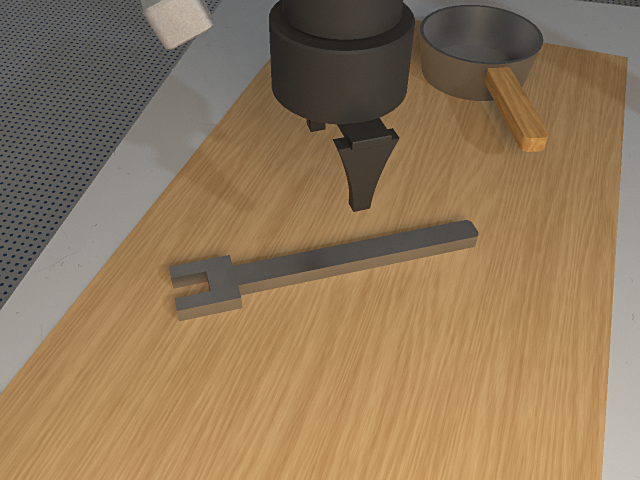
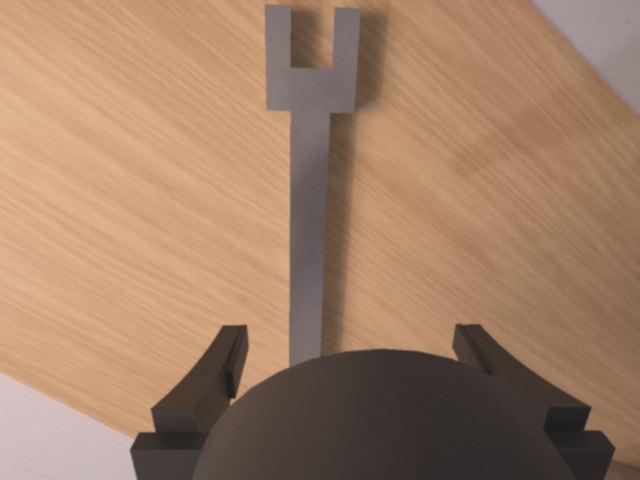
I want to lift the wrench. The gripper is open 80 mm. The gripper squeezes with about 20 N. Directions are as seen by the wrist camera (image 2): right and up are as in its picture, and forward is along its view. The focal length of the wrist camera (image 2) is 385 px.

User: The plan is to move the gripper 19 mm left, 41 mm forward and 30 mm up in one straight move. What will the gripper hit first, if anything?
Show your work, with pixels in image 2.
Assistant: Path of the gripper's tip: [350, 335] to [306, 255]
Height above the table: 80 mm to 31 mm
Nothing is in the way.
Answer: Nothing

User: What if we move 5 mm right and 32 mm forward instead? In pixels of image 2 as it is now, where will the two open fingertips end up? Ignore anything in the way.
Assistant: [271, 319] and [440, 318]

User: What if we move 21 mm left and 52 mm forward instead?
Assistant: [226, 311] and [378, 310]
